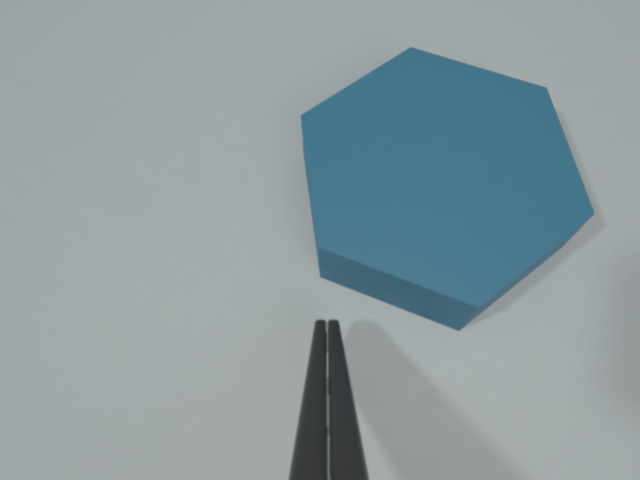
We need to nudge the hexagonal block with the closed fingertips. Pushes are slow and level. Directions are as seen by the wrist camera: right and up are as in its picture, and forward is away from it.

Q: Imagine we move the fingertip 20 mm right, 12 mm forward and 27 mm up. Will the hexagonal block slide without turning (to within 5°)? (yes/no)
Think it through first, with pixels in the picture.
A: The push goes from (327, 340) to (396, 238).
In the picture, it goes mostly up.
The center of mass is at (433, 182).
The push's line passes through the center of mass.
Pushing up, through the center of mass, slides it with almost no turn.
Answer: yes
